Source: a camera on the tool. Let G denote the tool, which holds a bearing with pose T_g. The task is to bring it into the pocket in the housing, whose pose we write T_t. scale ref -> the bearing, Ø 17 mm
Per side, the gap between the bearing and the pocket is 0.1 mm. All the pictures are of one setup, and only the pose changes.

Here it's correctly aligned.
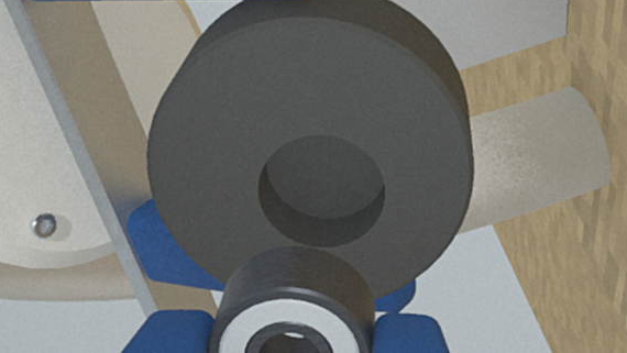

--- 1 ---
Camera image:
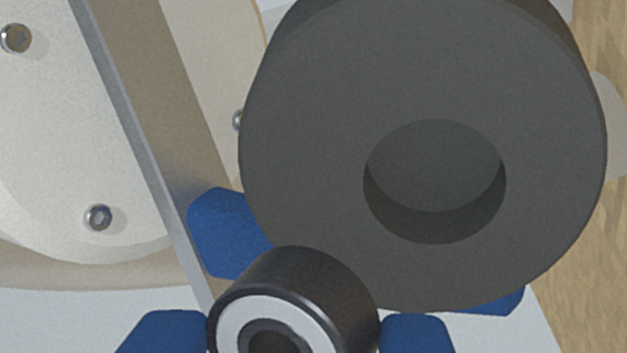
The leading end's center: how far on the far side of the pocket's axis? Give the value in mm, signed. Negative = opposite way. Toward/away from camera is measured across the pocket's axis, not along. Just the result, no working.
9.5
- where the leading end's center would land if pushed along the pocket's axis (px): (321, 243)

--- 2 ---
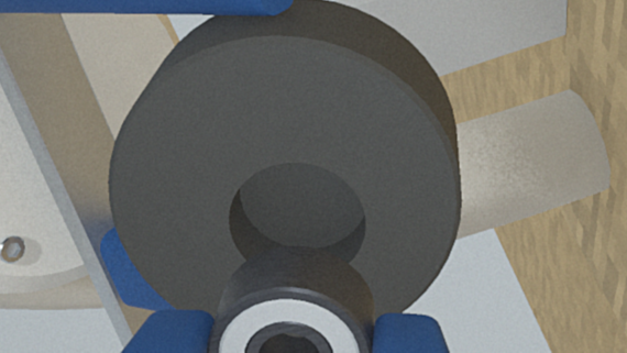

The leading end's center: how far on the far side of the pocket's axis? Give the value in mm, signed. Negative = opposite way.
0.5
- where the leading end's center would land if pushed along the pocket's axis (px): (314, 230)

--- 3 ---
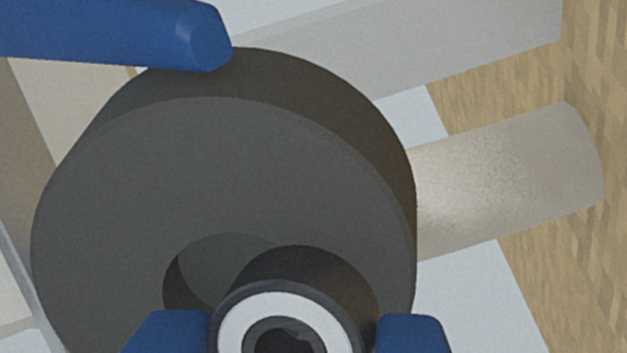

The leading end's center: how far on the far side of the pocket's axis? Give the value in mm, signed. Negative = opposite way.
-3.3
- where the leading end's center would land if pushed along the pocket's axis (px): (309, 288)

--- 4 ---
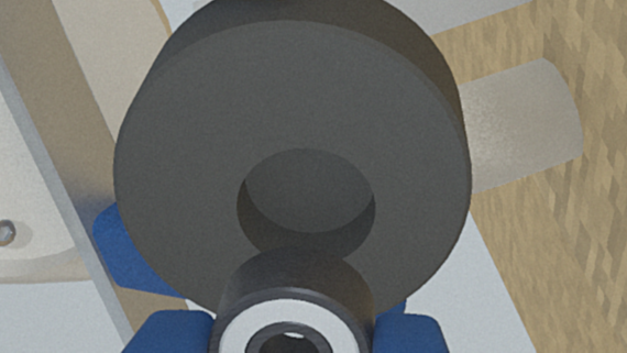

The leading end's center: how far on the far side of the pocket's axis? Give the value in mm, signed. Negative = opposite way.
2.7
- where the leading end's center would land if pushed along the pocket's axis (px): (309, 228)

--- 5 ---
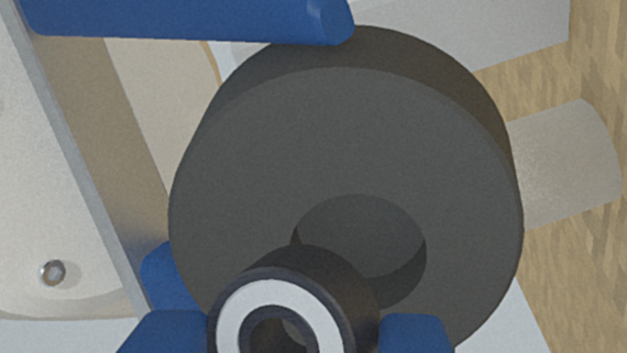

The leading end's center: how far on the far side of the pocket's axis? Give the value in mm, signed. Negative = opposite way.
-0.5
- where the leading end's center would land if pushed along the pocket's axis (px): (321, 246)

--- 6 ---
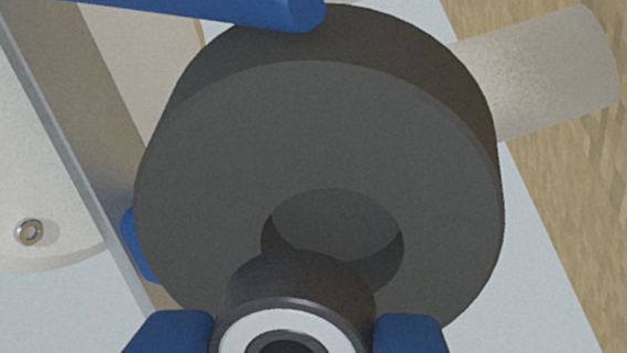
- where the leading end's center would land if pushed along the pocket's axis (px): (310, 246)

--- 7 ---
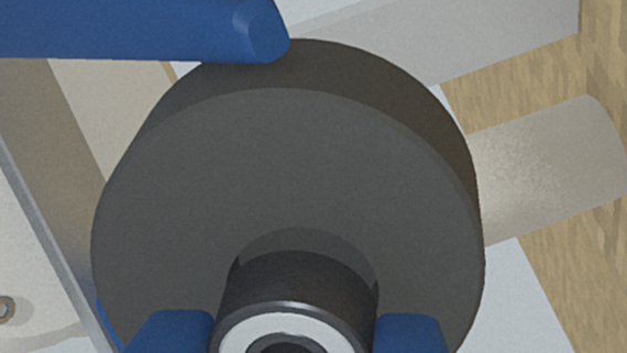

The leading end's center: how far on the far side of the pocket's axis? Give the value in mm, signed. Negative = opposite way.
-0.1
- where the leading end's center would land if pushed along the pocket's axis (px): (303, 293)
